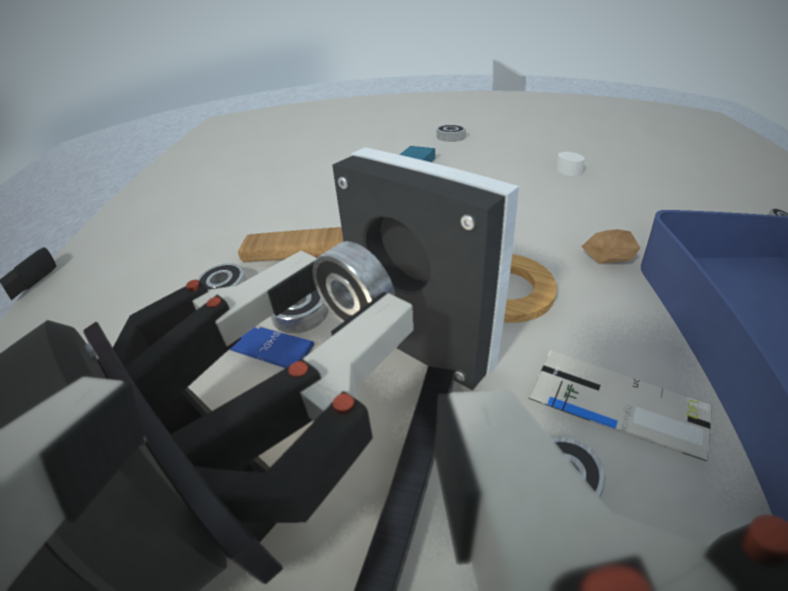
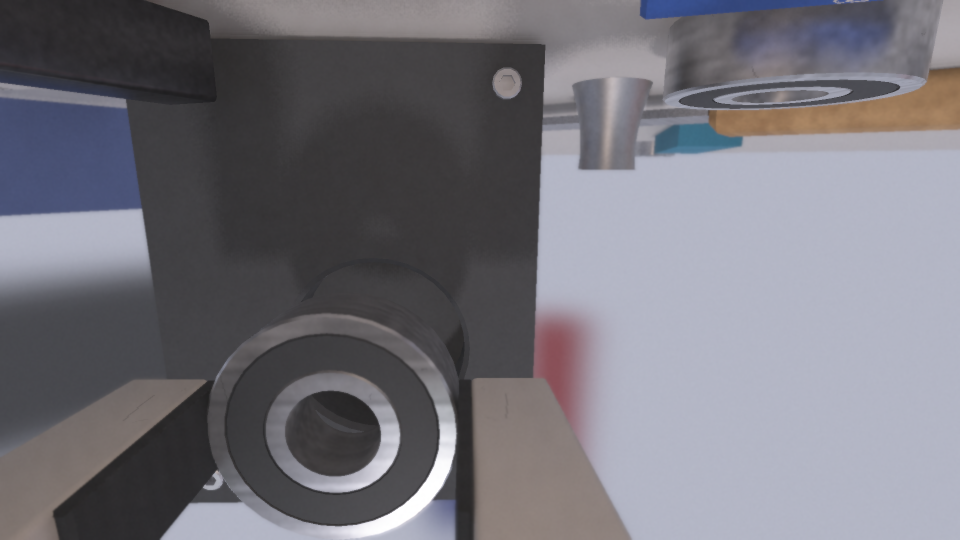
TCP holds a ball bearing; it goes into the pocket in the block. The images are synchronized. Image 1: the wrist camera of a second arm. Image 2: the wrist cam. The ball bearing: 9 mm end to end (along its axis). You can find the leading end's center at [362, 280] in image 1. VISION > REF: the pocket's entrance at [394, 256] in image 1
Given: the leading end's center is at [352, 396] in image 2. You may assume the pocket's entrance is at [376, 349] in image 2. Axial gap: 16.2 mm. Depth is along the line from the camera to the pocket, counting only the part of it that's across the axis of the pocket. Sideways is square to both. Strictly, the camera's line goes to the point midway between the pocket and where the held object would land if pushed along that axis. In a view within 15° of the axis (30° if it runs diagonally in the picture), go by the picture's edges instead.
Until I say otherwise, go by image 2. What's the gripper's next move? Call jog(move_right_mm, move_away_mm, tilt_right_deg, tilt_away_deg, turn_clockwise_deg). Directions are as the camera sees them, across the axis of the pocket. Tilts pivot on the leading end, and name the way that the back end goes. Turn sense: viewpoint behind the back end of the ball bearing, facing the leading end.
jog(0.1, 0.1, 0, 0, 0)
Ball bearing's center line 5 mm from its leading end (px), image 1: [351, 288]
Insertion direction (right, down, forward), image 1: [0.65, -0.51, 0.56]
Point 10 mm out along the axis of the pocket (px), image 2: [363, 375]
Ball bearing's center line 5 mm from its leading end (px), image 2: [342, 416]
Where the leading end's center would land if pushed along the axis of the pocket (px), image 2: [376, 348]
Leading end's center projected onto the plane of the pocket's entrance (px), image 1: [395, 257]
